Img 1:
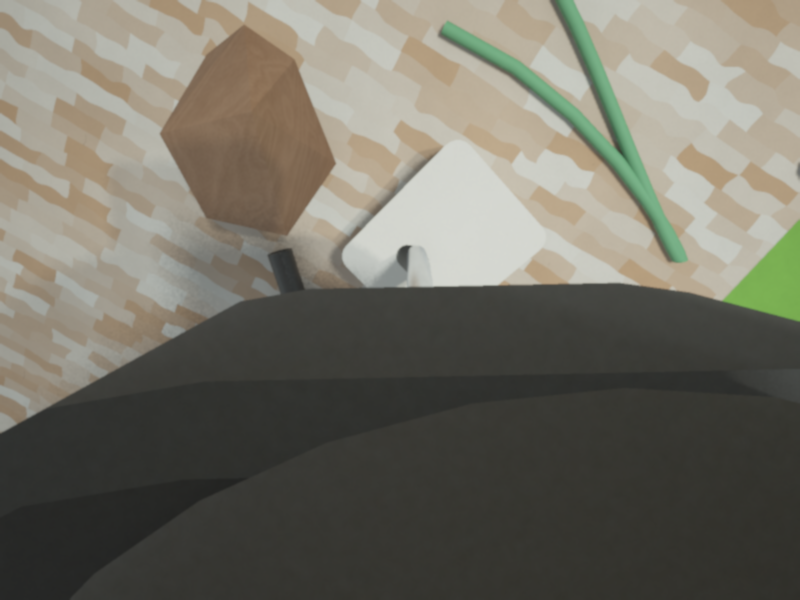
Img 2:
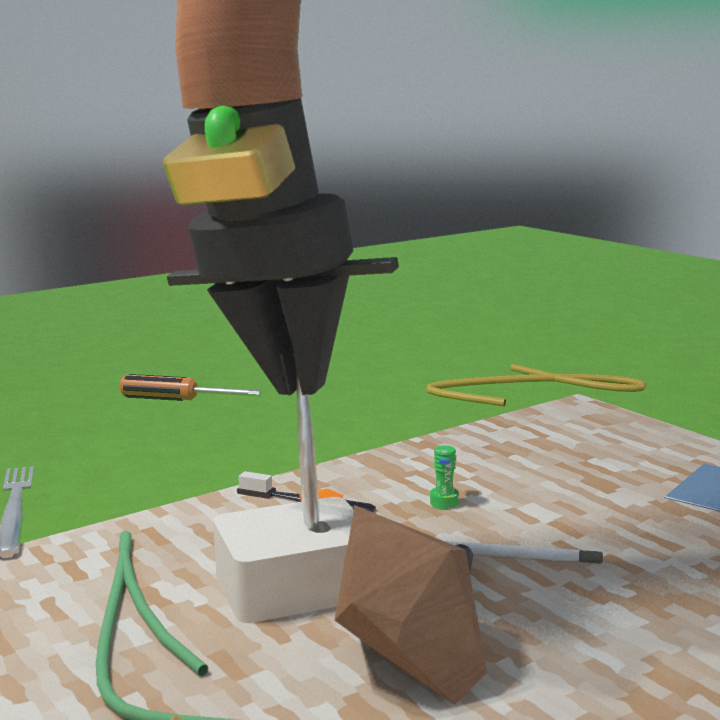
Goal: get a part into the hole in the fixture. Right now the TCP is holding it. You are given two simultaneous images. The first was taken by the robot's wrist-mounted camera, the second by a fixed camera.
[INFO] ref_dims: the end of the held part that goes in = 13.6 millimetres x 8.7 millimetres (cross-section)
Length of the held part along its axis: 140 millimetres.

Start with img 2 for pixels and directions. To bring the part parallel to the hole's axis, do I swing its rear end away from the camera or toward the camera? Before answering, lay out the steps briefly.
Leading end at (312, 526)
50 mm back along its center line: (305, 439)
If it were straight, that would be at (310, 442)
The difference has a component of 3.6 px away from the camera
At about 0.64 px/mm, that's 3.6 / 0.64 = 5.6 mm
Its rear end leans asin(5.6 / 50) = 6° that way, so its leading end points toward the camera
Answer: Toward
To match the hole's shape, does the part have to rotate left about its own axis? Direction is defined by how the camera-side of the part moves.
No
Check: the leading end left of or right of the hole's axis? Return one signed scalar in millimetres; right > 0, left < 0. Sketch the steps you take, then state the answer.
Leading end at (312, 526), hole at (319, 526)
Gap along the axis ≈ 0.6 mm
Pushed straight in, it lands at (312, 527)
Its miss has a component of 7.1 px left
Scale that way ≈ 1.79 px/mm
Offset = 7.1 / 1.79 = 4.0 mm
Answer: -4.0
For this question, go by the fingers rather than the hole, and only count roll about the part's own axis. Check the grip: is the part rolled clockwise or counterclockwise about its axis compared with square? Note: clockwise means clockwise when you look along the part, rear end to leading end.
Counterclockwise
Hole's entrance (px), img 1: (411, 260)
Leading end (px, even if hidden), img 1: (418, 256)
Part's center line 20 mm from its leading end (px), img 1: (419, 270)
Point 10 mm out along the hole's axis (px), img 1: (409, 265)
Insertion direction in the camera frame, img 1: [0.11, -0.32, 0.94]
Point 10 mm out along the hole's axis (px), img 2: (319, 510)
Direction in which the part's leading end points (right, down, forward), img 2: [0.06, 0.98, 0.17]
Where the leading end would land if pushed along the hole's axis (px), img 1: (418, 256)
